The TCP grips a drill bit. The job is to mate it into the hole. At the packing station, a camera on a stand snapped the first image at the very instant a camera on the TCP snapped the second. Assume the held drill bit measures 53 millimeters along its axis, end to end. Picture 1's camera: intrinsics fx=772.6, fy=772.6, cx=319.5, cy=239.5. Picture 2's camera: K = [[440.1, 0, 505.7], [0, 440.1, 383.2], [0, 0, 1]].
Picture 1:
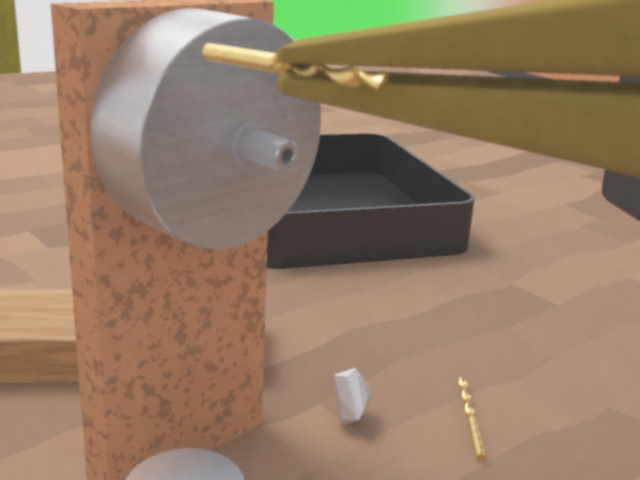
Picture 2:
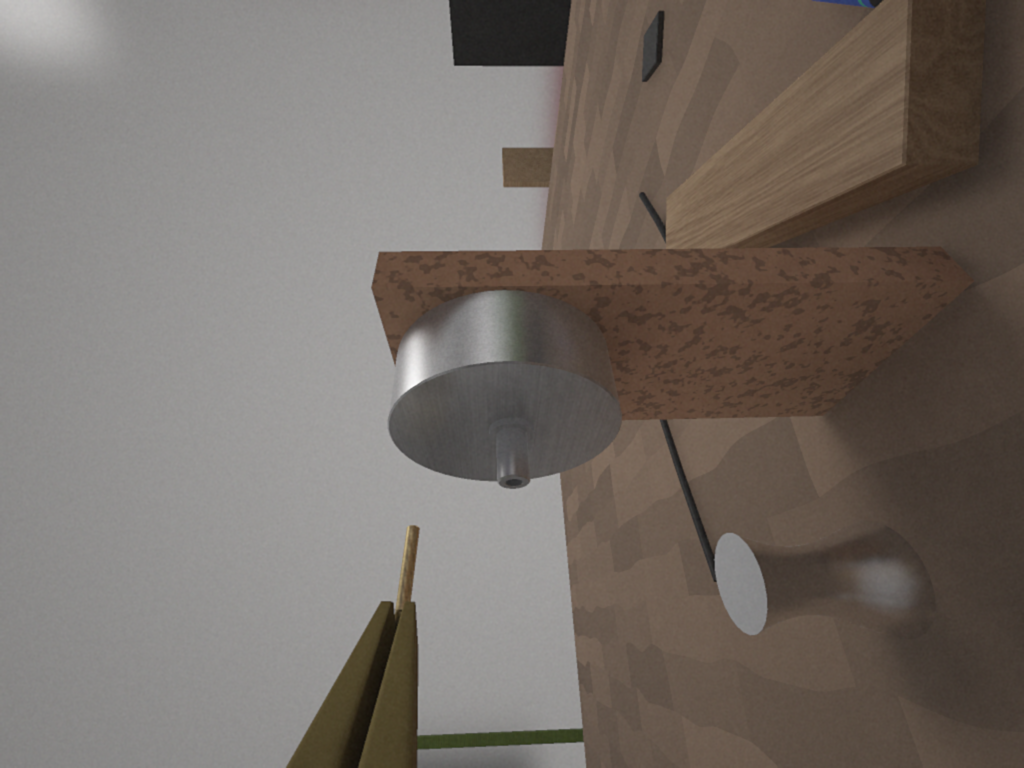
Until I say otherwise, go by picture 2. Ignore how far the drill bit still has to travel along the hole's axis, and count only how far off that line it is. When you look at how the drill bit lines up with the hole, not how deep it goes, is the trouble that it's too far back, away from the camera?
Yes

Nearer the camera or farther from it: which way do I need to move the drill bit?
Nearer the camera.

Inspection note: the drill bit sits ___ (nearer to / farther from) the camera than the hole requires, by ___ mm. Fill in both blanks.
Farther from, 30.6 mm

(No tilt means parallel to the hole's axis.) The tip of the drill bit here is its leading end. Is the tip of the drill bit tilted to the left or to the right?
The tip is tilted to the right.

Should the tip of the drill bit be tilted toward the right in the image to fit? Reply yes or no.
no

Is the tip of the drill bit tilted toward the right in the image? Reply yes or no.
yes

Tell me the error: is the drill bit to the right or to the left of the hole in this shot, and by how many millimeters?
To the left, 27.8 millimeters
